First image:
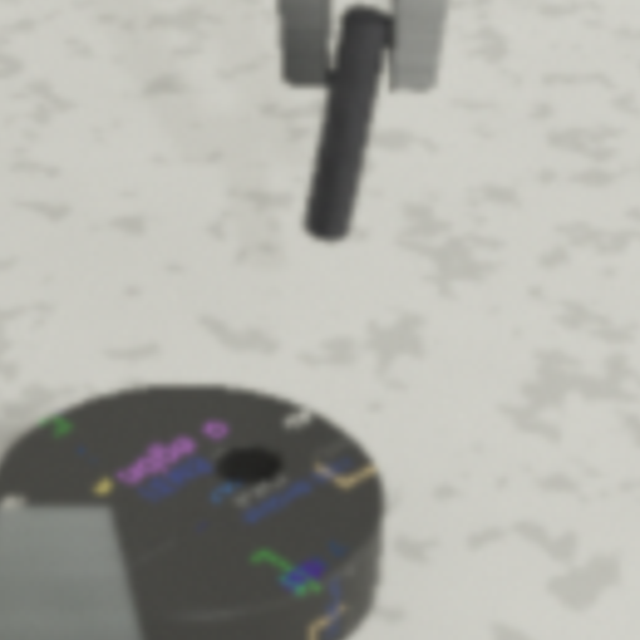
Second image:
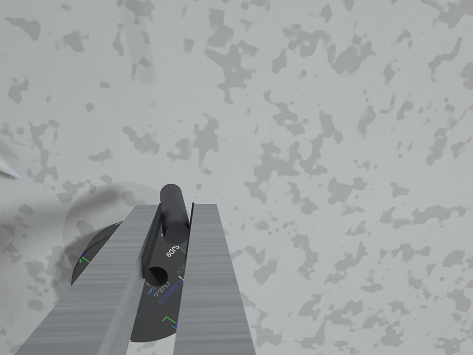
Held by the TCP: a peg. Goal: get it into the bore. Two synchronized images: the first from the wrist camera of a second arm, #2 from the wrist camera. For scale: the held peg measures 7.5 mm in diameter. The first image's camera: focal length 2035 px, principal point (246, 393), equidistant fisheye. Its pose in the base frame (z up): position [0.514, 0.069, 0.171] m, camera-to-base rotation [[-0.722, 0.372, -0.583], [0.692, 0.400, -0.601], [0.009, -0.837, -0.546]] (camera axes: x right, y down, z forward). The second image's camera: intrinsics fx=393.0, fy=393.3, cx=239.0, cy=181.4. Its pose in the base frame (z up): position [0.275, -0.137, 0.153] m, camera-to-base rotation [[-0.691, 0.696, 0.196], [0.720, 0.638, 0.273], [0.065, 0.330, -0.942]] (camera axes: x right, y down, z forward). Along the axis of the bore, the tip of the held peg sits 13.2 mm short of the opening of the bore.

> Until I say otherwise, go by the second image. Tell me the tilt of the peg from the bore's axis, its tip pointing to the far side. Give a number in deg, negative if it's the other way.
6
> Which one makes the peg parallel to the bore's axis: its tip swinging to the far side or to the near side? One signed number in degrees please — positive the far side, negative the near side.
-6
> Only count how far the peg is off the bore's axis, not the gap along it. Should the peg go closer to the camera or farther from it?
Farther
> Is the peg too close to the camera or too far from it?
Too close
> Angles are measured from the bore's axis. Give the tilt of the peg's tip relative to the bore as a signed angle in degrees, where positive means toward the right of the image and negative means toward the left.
-7°
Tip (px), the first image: (324, 233)
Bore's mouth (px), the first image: (247, 463)
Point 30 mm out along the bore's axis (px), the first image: (249, 271)
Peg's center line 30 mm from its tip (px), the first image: (361, 47)
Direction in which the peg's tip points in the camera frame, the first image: [-0.16, 0.86, 0.49]
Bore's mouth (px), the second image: (155, 277)
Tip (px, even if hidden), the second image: (170, 193)
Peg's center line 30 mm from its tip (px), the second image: (176, 225)
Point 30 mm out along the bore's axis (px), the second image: (143, 326)
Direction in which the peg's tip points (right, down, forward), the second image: [-0.21, -0.26, 0.94]
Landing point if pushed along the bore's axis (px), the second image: (174, 180)
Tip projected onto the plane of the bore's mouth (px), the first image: (322, 310)
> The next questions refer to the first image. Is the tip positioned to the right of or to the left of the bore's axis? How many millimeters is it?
Right, 10.2 mm
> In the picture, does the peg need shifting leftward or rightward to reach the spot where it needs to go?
It needs shifting leftward.
